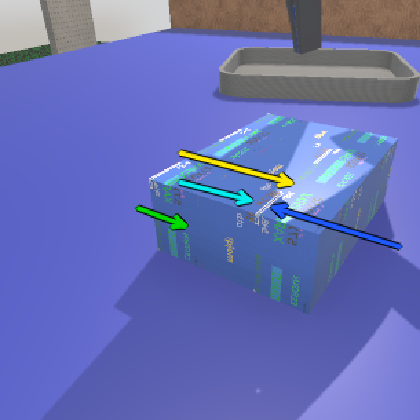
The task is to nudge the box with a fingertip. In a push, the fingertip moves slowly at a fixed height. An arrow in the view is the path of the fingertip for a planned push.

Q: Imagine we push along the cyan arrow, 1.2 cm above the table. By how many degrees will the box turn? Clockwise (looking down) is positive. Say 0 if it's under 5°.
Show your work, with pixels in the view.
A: The push goes from (180, 182) to (250, 200).
In the view, it goes mostly right.
The center of mass is at (283, 191). Projected to the push's height, it's at (282, 208).
The push's line passes through the center of mass.
Pushing right, through the center of mass, slides it with almost no turn.
Answer: 0
